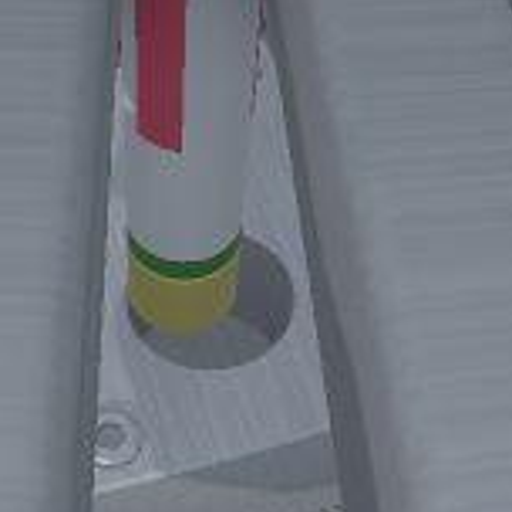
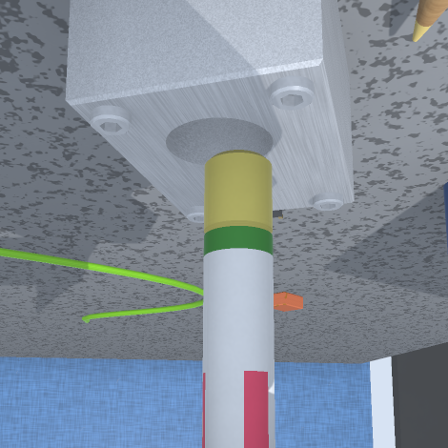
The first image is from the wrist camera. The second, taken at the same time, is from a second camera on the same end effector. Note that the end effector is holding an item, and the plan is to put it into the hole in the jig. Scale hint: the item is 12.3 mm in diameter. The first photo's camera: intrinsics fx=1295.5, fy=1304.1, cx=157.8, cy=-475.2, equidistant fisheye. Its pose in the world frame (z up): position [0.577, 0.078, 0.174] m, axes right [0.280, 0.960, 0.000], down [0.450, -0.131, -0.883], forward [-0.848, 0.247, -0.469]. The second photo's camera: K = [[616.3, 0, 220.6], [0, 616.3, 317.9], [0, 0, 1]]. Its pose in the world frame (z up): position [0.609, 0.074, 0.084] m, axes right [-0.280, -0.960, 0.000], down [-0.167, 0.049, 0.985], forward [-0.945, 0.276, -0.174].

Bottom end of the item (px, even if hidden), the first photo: (181, 291)
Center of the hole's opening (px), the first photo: (210, 297)
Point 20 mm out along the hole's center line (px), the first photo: (215, 212)
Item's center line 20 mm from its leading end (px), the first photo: (185, 203)
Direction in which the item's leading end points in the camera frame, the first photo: [0.00, 0.88, 0.47]
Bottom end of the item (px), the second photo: (238, 162)
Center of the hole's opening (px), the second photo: (219, 144)
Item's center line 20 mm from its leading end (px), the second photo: (238, 268)
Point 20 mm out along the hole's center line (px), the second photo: (219, 248)
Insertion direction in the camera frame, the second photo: [0.00, -0.98, 0.17]
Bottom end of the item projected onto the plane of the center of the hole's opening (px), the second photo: (238, 140)
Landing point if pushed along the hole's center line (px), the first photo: (181, 307)

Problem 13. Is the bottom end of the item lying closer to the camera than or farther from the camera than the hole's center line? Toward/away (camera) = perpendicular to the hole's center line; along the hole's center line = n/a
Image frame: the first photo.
Closer

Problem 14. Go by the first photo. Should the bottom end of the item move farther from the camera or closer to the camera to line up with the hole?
Farther

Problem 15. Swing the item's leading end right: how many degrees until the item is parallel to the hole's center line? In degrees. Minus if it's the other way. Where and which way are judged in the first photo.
0.2

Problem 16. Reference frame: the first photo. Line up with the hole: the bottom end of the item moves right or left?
Right
